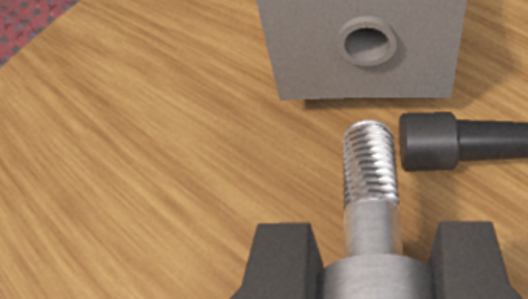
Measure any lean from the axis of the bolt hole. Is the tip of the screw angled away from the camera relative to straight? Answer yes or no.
yes
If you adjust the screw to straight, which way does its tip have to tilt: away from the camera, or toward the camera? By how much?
Toward the camera, 2 degrees
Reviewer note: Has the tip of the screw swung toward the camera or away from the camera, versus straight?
The tip has swung 2° away from the camera.
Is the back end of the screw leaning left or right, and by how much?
Right, 2°
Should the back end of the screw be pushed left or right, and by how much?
Left, 2°
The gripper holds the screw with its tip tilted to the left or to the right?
The tip is tilted to the left.
